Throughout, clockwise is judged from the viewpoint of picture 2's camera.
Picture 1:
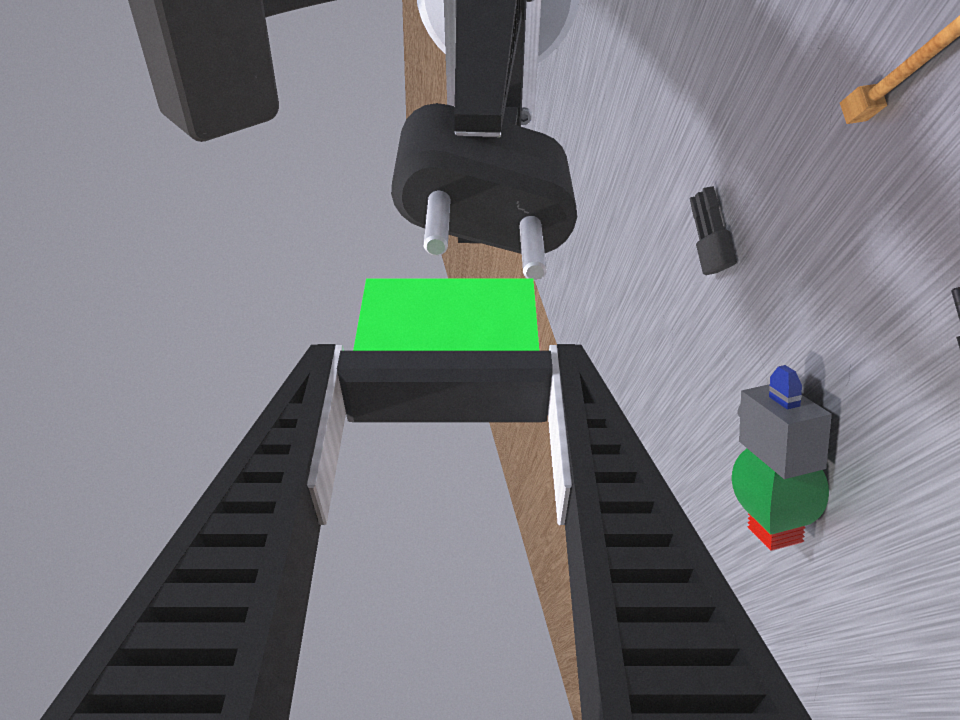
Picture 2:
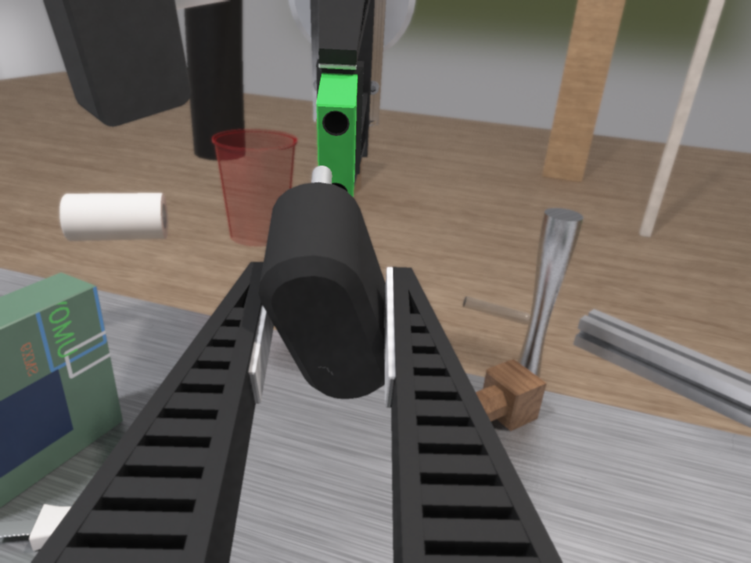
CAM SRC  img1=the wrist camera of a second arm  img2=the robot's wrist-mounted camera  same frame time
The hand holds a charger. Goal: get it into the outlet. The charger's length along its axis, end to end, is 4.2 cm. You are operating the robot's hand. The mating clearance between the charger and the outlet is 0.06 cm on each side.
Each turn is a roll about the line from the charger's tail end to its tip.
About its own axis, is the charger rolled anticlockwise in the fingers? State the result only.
Yes

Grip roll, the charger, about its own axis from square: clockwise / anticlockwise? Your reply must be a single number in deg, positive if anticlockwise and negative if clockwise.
17
